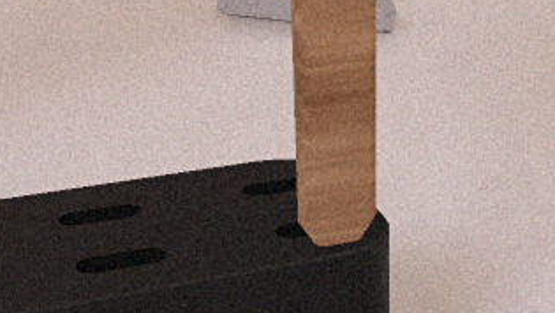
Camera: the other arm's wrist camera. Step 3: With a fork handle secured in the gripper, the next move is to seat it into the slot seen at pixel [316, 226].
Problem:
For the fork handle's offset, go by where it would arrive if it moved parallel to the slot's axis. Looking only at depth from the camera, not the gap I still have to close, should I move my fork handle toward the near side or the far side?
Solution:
Toward the far side.
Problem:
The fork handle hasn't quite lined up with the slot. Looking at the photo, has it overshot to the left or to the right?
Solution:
It has overshot to the right.
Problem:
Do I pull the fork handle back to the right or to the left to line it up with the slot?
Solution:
left
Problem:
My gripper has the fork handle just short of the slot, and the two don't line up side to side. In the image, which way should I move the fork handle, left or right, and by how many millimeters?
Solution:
Left, 3 mm
